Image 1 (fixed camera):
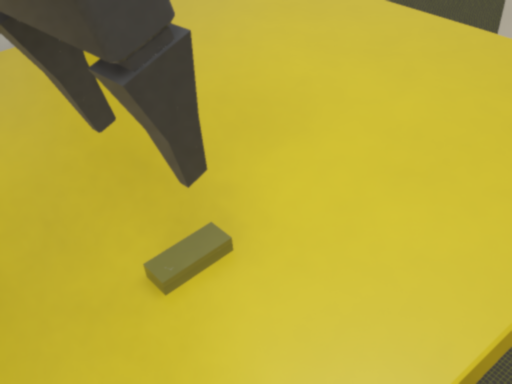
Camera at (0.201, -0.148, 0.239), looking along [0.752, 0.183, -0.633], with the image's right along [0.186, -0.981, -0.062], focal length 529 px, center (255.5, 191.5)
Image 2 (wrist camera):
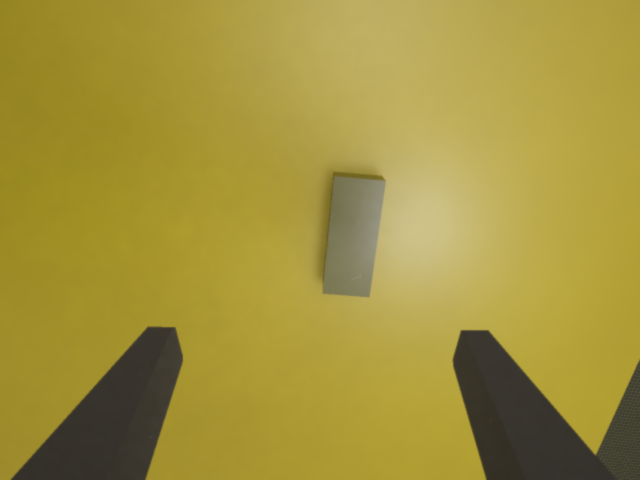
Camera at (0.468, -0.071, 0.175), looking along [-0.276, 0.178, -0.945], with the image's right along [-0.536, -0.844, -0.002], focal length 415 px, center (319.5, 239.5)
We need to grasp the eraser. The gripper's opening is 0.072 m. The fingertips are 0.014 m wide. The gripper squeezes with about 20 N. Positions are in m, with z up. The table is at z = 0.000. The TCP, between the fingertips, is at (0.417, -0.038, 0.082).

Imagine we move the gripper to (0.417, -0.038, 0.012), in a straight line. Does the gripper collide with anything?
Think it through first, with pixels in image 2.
Path of the gripper's tip: (318, 343) to (319, 249)
Height above the table: 0.082 m to 0.012 m
Nothing is in the way.
Answer: No.

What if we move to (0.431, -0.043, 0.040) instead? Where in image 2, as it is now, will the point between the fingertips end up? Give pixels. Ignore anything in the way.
(308, 237)

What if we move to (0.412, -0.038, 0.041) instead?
(325, 287)

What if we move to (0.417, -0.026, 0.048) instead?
(288, 304)
